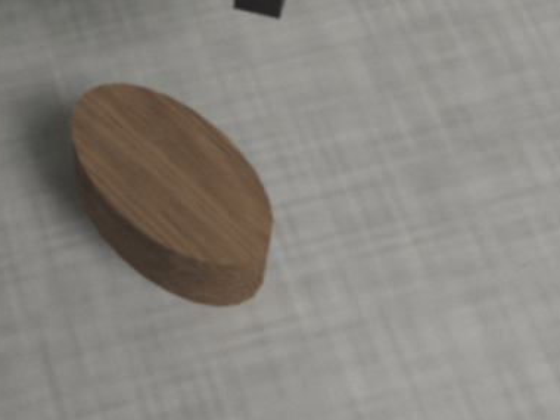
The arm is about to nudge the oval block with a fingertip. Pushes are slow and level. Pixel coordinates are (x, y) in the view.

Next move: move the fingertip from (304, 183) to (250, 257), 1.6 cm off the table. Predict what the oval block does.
It slides, and turns clockwise by about 25° (seen from above).
